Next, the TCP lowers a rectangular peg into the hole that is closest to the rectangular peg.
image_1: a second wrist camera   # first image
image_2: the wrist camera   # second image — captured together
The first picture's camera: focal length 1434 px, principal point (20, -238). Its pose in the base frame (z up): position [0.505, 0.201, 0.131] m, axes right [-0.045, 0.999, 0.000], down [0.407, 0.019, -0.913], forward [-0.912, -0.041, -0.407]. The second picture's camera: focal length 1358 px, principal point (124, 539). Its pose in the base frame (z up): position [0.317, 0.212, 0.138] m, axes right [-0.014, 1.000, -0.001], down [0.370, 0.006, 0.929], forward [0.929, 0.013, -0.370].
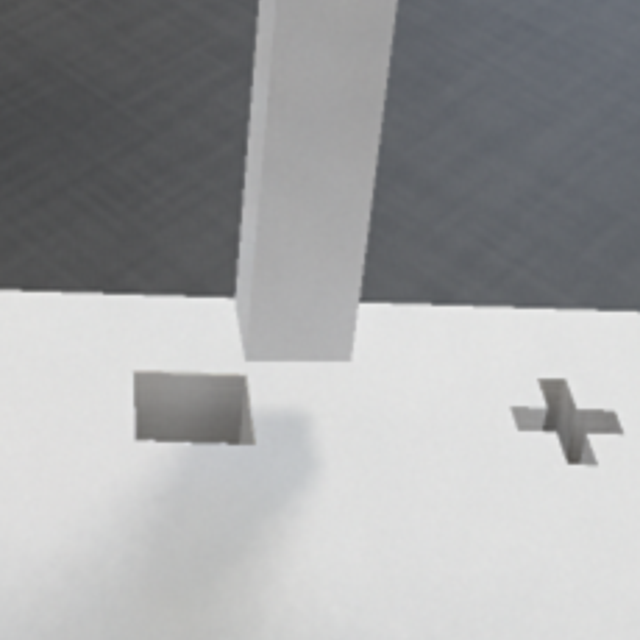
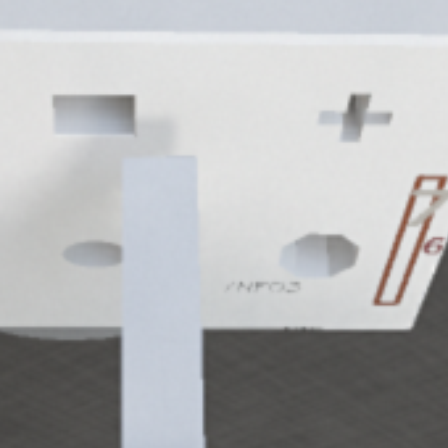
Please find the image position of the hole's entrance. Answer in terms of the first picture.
(192, 406)
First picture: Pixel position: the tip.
(291, 338)
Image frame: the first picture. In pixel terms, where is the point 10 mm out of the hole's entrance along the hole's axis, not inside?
(199, 300)
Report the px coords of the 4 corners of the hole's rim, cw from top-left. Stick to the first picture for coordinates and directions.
(133, 371), (245, 375), (254, 444), (135, 439)
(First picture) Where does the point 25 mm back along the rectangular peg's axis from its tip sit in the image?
(322, 39)
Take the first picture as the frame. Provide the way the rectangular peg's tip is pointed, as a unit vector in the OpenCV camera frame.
[0.00, 0.91, 0.41]
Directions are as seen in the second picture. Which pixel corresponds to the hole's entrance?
(94, 115)
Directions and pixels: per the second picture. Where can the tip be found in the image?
(160, 169)
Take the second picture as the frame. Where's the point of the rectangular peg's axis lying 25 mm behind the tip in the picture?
(162, 392)
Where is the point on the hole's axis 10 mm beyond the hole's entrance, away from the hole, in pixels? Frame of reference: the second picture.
(93, 198)
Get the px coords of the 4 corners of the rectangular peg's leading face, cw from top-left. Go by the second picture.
(127, 156), (192, 155), (191, 181), (128, 182)
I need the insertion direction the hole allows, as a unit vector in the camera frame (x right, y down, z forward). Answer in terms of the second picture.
[0.00, -0.93, 0.37]
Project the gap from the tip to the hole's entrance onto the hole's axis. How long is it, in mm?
7 mm
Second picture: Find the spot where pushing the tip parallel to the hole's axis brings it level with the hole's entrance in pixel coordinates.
(159, 115)
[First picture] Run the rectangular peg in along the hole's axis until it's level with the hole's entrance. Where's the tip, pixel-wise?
(284, 407)
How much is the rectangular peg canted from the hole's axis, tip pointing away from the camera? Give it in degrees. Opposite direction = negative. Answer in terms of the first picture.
0
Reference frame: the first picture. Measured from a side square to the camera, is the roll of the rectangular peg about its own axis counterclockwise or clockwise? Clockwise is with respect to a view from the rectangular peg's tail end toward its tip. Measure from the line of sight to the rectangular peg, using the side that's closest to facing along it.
counterclockwise
